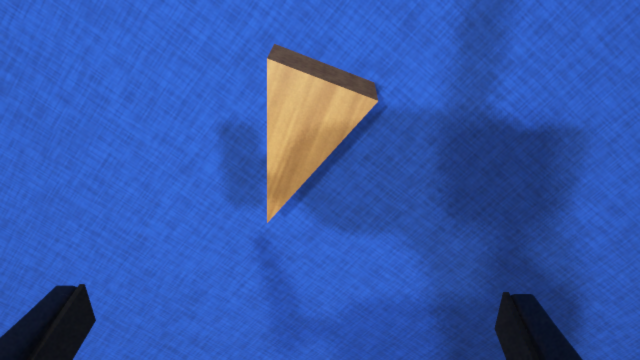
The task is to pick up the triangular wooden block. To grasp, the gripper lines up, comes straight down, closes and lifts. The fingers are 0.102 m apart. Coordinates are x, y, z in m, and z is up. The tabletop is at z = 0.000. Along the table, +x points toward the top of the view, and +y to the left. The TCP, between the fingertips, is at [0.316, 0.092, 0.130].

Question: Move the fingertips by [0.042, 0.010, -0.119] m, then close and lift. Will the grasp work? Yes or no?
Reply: No

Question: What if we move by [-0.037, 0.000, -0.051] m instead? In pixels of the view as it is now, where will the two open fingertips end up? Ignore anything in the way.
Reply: [172, 280] and [441, 285]

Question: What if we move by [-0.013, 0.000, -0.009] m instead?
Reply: [115, 315] and [480, 322]
